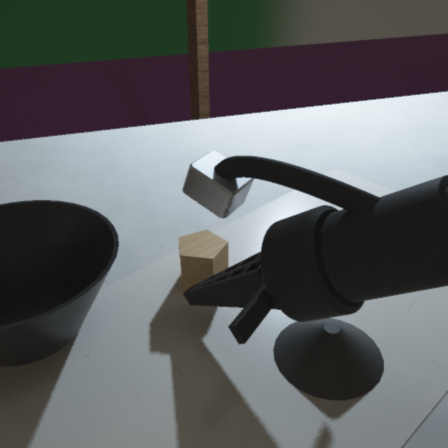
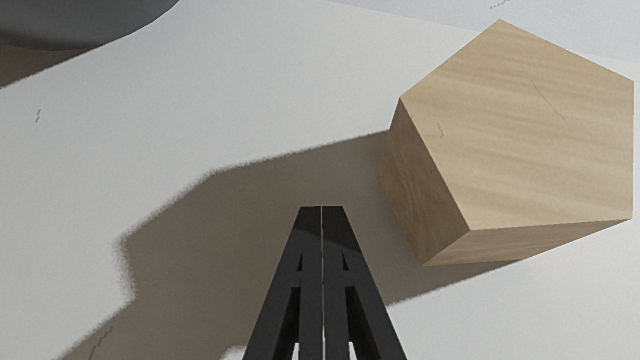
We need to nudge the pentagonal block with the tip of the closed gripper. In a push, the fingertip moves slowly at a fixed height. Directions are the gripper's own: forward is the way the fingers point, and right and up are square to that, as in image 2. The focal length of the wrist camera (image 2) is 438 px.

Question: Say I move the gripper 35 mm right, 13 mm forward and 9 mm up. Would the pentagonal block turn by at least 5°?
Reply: Yes
